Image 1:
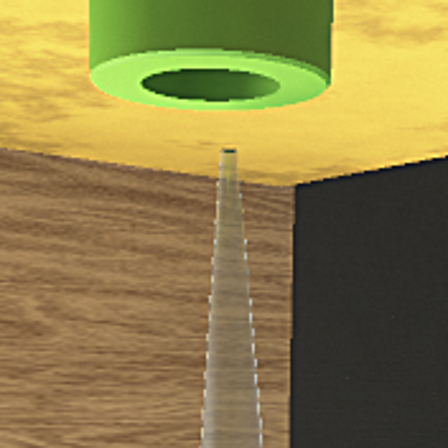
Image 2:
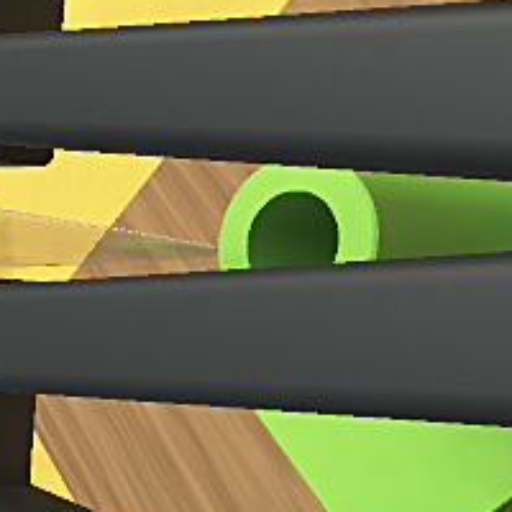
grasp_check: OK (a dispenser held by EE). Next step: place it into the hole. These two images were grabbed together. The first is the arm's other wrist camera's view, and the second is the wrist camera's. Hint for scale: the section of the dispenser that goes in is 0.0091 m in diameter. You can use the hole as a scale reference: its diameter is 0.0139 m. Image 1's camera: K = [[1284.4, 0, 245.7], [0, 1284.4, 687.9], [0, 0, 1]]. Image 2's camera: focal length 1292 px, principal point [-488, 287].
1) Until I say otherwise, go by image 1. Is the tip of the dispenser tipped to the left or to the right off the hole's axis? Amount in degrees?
1 deg left

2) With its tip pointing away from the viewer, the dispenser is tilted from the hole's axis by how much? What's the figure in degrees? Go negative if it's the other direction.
2

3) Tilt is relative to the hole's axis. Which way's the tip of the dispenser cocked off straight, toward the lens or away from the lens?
Away

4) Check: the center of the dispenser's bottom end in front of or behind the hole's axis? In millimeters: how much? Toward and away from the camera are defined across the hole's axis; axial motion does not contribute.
8.1 mm behind

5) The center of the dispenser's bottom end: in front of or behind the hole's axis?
Behind
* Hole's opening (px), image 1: [210, 85]
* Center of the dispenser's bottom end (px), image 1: [228, 150]
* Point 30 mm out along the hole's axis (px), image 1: [208, 397]
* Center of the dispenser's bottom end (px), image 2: [212, 252]
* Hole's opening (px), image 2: [291, 242]
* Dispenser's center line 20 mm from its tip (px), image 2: [97, 244]
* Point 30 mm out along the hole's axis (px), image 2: [108, 224]
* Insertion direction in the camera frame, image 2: [0.95, 0.06, 0.31]
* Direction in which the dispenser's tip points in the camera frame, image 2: [0.94, 0.04, 0.34]
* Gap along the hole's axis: 4.6 mm
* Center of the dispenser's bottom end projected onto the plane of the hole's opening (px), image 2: [237, 254]
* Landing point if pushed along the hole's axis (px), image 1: [229, 104]

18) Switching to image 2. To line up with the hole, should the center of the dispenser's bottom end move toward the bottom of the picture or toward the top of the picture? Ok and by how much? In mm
2.3 mm up

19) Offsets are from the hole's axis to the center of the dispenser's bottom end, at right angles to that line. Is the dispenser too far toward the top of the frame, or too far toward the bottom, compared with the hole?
Too far toward the bottom

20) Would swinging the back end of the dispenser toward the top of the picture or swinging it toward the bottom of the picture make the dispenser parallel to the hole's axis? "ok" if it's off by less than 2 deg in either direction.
ok
